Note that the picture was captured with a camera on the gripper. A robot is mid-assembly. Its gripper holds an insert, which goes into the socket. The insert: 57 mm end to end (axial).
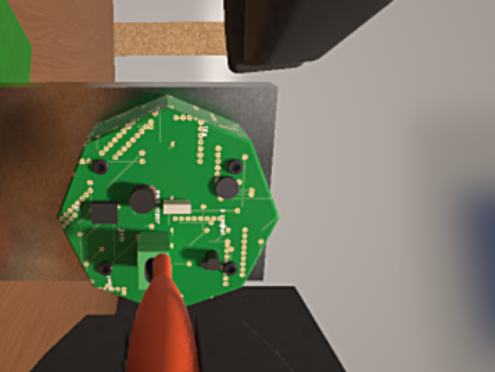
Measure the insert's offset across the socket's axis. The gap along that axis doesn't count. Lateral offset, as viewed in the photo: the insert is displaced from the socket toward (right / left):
Right
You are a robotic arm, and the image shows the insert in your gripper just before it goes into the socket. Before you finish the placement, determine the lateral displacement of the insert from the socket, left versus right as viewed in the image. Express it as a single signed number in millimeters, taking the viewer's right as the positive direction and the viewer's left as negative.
+2 mm
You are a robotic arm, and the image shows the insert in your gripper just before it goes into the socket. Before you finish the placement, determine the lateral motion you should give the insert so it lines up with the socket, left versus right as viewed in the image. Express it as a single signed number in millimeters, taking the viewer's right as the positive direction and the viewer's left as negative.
-2 mm
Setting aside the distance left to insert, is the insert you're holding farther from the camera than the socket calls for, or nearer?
Nearer
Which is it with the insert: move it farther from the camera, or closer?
Move it farther from the camera, 6 mm.
